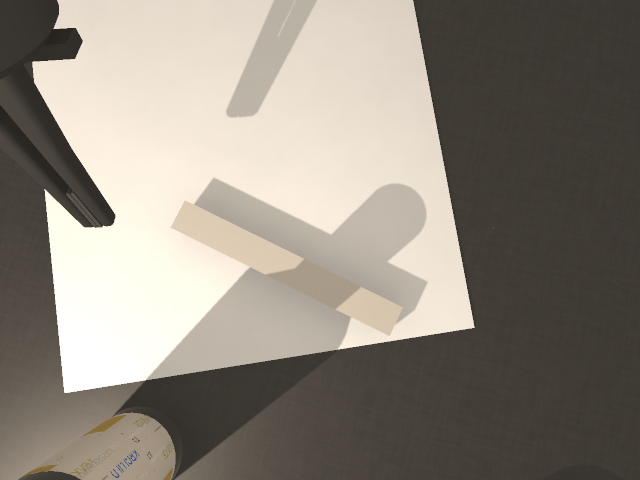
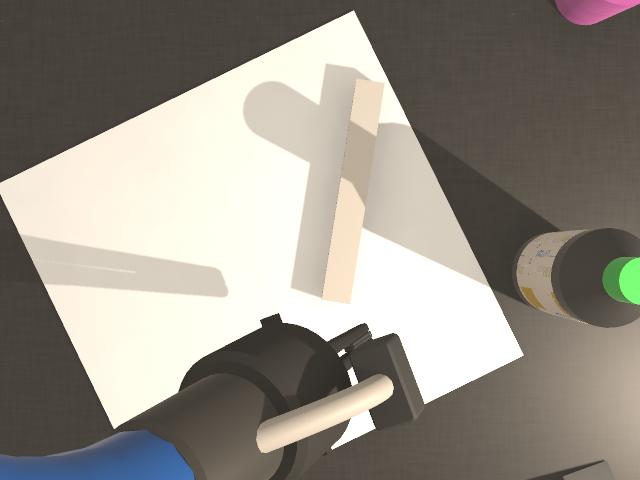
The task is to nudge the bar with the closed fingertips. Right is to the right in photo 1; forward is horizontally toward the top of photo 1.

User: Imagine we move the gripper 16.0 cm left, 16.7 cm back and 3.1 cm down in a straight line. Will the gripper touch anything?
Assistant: No
